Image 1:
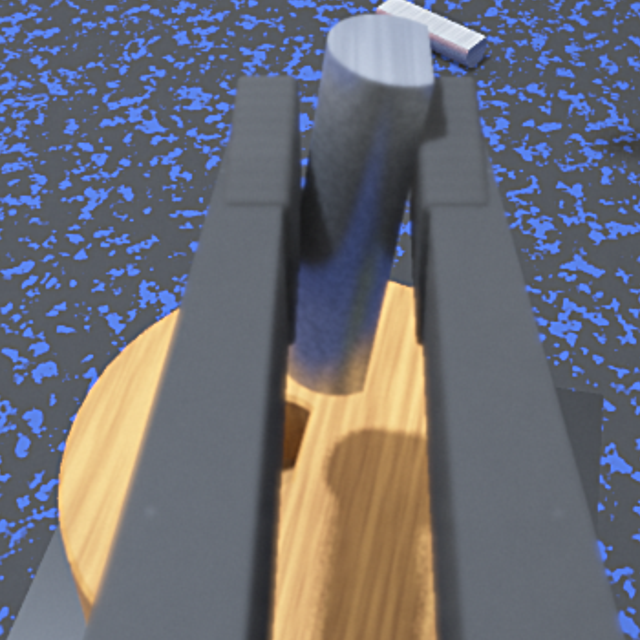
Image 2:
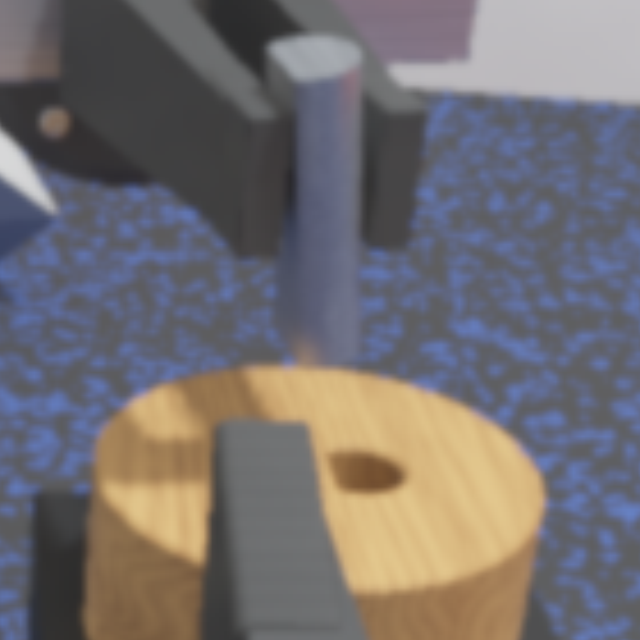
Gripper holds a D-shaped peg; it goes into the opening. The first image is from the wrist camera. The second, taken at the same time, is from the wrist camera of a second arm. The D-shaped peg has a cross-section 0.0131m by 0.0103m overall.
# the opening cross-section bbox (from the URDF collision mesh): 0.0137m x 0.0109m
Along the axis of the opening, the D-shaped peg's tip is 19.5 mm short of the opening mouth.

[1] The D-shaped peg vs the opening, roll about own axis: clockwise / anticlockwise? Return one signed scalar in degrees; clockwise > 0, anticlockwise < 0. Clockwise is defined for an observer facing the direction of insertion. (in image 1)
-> -11
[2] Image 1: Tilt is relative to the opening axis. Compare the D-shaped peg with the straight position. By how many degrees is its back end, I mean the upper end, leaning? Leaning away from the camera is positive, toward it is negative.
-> +4°
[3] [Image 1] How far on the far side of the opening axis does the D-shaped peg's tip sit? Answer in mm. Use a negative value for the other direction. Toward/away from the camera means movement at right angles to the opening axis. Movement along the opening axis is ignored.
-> -3
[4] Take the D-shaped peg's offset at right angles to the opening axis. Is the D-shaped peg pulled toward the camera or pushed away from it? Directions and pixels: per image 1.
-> pulled
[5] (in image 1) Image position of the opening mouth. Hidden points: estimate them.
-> [271, 438]
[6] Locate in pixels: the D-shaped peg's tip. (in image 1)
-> [332, 353]
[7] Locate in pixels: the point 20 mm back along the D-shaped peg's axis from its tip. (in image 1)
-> [357, 226]
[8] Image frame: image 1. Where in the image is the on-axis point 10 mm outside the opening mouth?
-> [267, 390]
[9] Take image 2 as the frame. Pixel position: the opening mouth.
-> [358, 468]
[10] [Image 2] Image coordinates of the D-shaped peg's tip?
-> [313, 345]
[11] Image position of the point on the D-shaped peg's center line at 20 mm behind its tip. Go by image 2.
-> [311, 218]
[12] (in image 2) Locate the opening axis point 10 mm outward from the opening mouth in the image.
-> [366, 408]
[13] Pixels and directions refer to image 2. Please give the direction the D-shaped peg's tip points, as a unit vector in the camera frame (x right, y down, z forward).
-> [0.09, 0.80, 0.59]
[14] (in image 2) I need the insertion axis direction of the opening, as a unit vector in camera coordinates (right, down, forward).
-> [-0.04, 0.86, 0.51]
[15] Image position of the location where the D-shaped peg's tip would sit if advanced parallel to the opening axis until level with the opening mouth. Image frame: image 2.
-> [300, 466]
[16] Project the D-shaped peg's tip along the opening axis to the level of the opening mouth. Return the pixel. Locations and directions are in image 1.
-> [333, 452]
